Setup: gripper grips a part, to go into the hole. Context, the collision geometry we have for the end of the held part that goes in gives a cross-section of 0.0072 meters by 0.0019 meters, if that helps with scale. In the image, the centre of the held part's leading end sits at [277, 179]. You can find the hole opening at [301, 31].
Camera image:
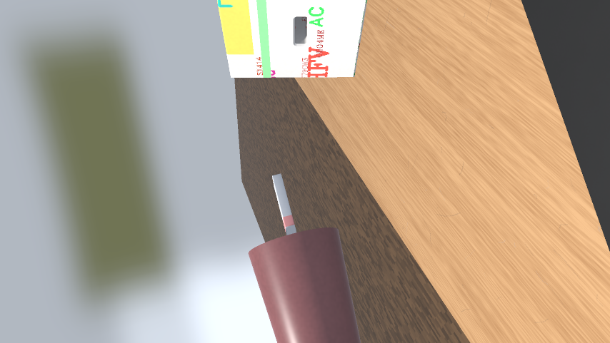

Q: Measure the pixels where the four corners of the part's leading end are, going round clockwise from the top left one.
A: [271, 175], [281, 173], [282, 183], [273, 185]
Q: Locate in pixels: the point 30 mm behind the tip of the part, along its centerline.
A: [315, 326]
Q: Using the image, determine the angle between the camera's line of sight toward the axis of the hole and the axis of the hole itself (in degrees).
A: 41.8°
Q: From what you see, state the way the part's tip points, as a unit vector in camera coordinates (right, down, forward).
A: [-0.25, -0.92, 0.31]
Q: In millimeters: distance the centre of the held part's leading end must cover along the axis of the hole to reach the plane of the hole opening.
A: 36.2 mm
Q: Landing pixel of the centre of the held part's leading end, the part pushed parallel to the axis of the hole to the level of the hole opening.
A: [279, 54]
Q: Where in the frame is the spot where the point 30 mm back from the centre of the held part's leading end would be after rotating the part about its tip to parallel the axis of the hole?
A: [274, 328]
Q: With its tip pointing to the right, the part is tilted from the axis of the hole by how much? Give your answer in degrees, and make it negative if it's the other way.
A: -14.4
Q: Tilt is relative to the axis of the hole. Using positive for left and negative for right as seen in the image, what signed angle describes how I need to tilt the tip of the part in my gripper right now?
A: -14.4°
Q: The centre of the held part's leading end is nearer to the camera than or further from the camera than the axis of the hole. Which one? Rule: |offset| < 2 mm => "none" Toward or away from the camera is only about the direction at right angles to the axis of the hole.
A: further
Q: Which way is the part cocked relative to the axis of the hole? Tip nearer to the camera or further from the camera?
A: nearer
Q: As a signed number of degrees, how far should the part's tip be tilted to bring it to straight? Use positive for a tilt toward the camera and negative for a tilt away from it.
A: -12.1°
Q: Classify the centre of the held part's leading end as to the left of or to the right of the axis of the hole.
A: left
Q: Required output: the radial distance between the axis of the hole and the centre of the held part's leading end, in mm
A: 8.9 mm
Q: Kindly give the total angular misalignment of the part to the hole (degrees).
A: 18.7°
